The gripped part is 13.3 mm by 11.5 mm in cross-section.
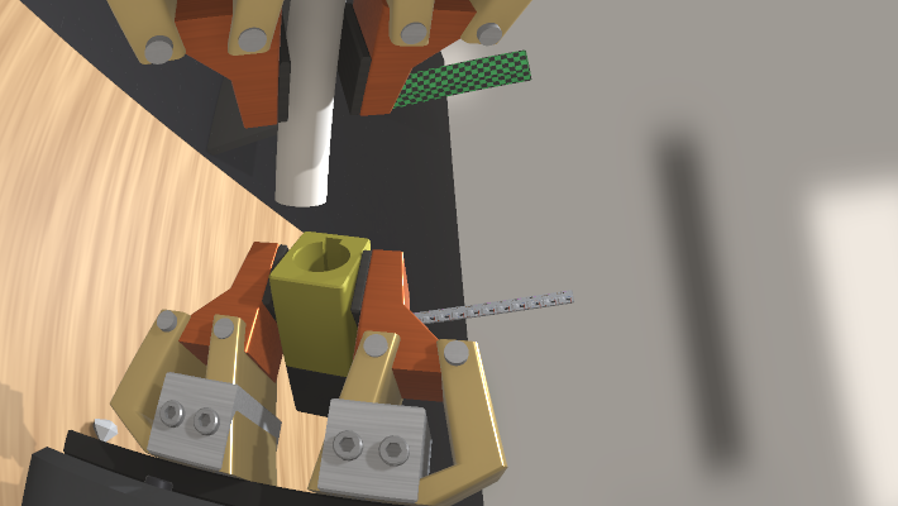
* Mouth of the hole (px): (321, 256)
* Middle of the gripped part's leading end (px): (300, 199)
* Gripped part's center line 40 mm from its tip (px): (316, 14)
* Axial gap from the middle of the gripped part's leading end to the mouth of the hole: 10 mm
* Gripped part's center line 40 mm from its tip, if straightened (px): (295, 13)
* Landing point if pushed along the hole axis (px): (304, 239)
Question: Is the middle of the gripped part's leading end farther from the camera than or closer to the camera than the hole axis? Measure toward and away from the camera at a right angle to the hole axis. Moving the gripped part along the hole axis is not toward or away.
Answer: Farther
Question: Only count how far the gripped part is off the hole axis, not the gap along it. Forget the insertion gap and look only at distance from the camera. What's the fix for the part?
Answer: Move it toward the camera.
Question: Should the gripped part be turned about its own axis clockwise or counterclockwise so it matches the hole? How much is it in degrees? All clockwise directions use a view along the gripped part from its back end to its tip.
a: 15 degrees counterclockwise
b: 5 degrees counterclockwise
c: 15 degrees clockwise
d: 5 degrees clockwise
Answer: c
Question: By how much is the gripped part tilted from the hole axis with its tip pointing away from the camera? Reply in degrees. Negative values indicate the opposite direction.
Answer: -9
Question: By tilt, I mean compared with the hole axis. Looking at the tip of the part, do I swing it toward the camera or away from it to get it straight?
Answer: Away
